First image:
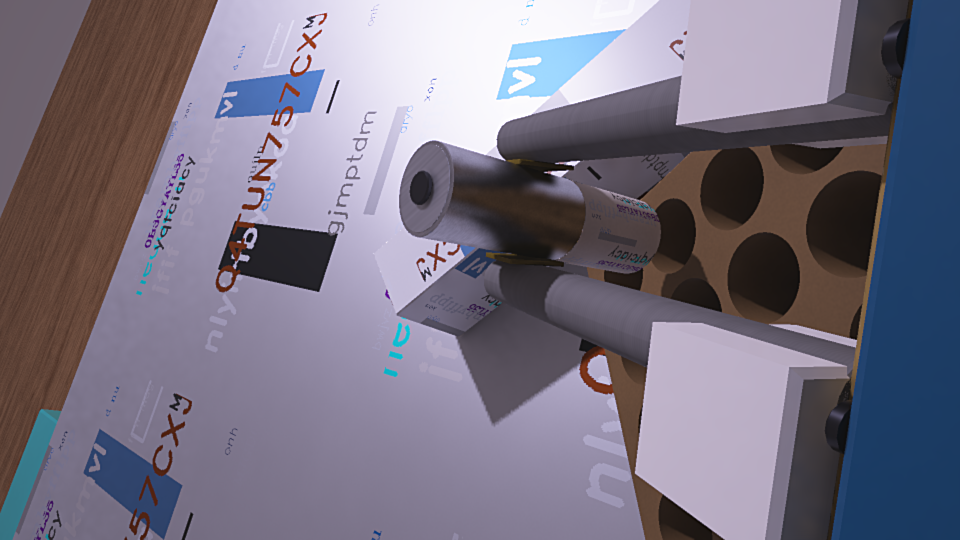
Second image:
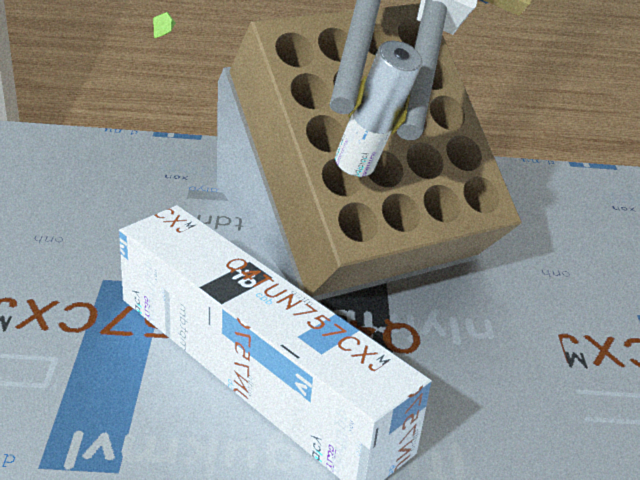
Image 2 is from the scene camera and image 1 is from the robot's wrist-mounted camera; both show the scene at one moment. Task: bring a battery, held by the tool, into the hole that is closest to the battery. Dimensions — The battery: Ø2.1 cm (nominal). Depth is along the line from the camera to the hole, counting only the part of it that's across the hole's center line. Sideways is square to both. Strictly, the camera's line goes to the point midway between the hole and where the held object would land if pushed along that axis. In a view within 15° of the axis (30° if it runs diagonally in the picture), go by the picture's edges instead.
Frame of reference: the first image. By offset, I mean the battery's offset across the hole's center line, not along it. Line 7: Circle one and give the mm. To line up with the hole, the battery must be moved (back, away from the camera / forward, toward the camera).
Back, away from the camera, 2.1 mm
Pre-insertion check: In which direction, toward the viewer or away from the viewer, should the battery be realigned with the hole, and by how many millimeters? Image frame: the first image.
Away from the viewer, 2.1 mm
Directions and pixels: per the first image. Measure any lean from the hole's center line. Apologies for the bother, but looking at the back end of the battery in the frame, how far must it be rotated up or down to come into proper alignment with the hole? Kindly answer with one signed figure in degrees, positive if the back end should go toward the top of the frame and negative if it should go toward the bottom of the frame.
-6°
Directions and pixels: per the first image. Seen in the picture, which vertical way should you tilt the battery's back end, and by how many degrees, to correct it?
Down, 6°
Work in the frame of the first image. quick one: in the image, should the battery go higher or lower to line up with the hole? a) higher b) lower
a
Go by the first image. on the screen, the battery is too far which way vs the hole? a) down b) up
a
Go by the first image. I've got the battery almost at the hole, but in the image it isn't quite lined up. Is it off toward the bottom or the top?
bottom
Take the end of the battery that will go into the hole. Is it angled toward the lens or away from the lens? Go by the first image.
Away from the lens
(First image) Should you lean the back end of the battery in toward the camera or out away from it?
away
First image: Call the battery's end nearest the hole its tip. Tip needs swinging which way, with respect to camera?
Toward the camera.
